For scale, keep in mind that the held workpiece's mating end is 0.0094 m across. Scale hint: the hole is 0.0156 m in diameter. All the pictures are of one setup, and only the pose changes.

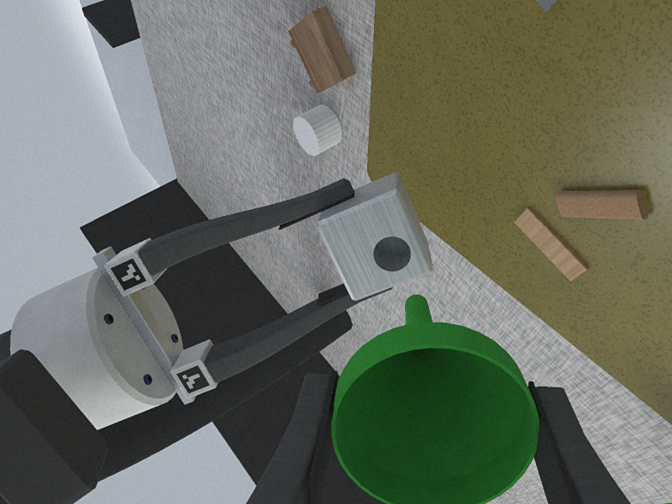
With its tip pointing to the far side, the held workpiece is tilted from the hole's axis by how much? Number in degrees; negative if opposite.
-0.2
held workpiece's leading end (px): (416, 304)
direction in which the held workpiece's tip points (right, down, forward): [0.08, -0.35, 0.93]

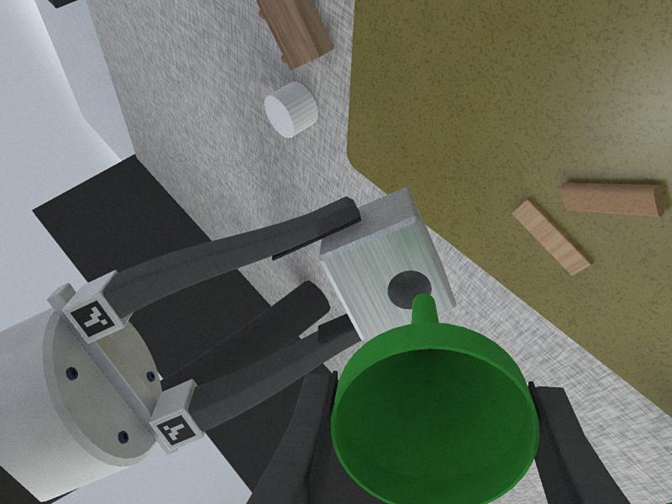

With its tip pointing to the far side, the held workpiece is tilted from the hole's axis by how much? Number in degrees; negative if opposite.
4.6

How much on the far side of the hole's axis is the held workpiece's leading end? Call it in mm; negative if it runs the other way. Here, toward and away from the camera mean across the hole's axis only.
-0.9
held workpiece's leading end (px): (423, 303)
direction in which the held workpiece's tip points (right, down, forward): [0.12, -0.36, 0.93]

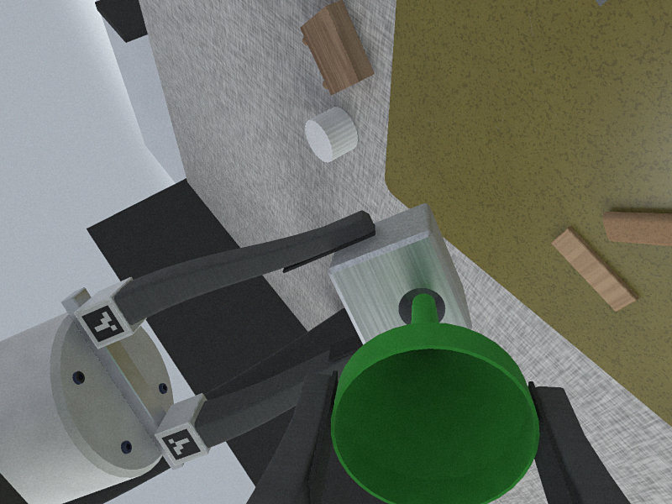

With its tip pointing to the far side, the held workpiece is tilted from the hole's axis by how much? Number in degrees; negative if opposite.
0.0

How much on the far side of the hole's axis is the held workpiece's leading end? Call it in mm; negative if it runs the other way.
-2.6
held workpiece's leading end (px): (423, 303)
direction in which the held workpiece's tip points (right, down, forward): [0.12, -0.36, 0.93]

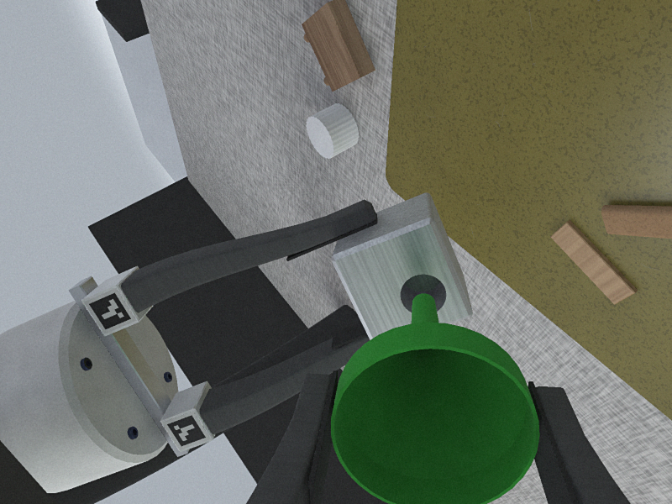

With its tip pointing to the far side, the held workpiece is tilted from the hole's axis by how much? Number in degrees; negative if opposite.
0.0

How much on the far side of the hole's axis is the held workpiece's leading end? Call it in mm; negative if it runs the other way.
0.0
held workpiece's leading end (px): (423, 303)
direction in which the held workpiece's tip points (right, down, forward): [0.12, -0.36, 0.93]

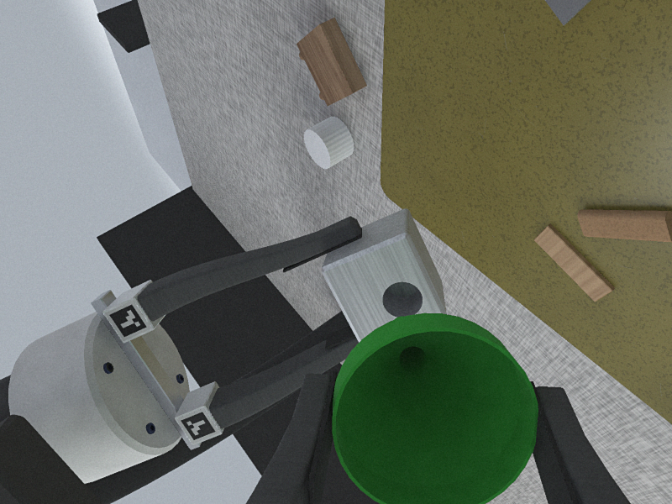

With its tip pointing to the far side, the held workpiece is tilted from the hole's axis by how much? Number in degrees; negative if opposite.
9.5

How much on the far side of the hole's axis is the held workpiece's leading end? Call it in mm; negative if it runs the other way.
-4.6
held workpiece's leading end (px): (402, 326)
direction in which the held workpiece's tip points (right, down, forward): [0.01, -0.20, 0.98]

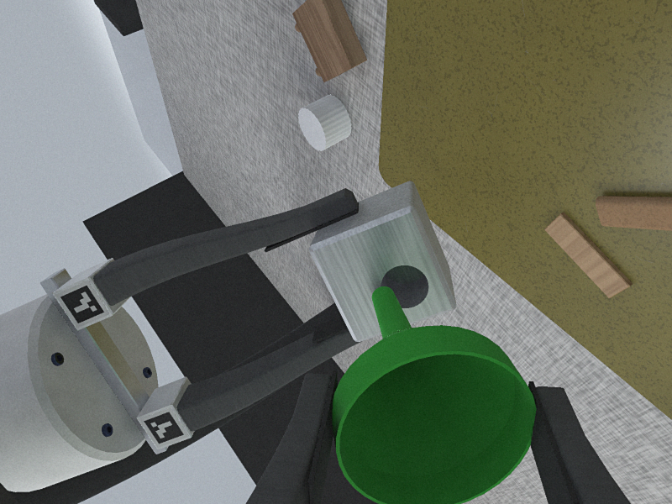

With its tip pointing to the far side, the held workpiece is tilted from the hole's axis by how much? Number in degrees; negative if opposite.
-2.4

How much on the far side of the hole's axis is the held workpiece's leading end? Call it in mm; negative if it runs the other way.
3.2
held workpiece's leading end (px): (383, 296)
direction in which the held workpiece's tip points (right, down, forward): [-0.11, -0.41, 0.91]

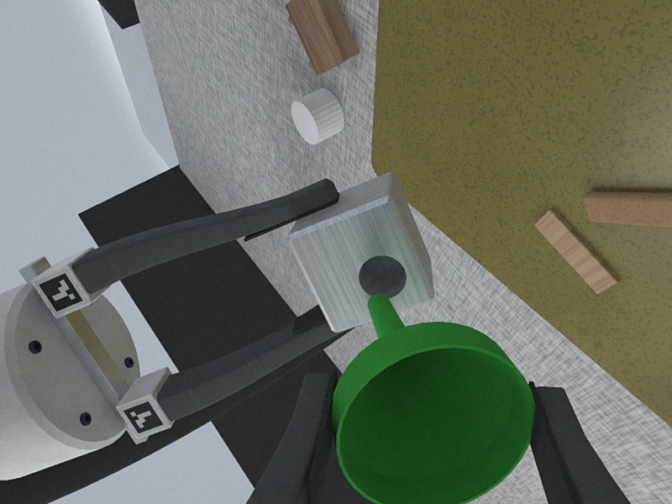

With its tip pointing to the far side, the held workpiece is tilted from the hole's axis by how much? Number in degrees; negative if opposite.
1.9

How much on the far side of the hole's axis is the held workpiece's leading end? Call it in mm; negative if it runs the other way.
9.2
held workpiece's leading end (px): (378, 303)
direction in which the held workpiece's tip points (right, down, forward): [-0.13, -0.36, 0.93]
